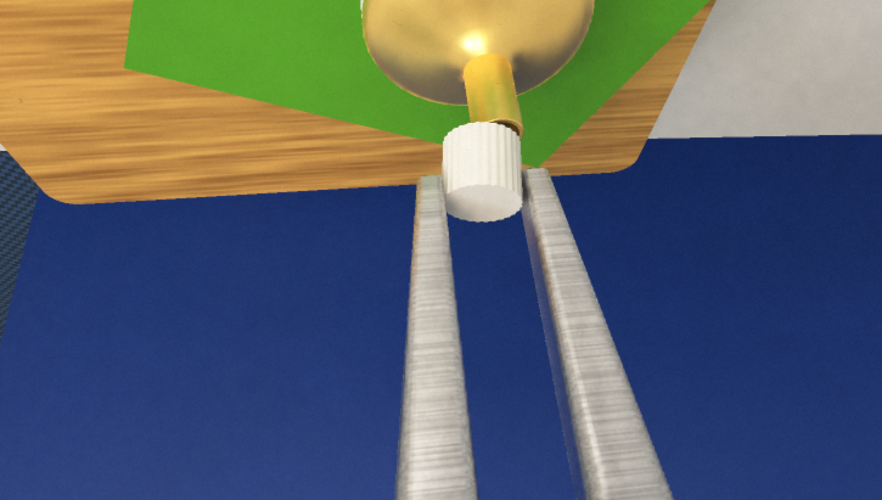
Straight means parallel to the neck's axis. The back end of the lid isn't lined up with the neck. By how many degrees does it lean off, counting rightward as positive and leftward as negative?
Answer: -7.4°

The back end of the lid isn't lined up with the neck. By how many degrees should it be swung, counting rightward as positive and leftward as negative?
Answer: +7.4°

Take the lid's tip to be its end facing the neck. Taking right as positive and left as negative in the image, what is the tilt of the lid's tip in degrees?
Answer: 7.4°

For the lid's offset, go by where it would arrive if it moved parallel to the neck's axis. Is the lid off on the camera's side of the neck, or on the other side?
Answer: the camera's side

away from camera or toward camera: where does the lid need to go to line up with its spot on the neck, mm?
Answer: away from camera, 2 mm

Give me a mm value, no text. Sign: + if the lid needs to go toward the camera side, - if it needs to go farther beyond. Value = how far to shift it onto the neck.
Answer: -2

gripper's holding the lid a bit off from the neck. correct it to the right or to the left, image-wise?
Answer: to the right

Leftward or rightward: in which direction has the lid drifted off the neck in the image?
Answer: Leftward

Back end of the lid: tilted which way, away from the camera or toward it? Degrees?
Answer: Away from the camera, 3.1°

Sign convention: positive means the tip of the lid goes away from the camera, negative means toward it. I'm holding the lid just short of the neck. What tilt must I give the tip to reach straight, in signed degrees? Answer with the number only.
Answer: 3.1

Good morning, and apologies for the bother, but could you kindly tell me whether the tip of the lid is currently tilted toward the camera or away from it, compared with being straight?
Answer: Toward
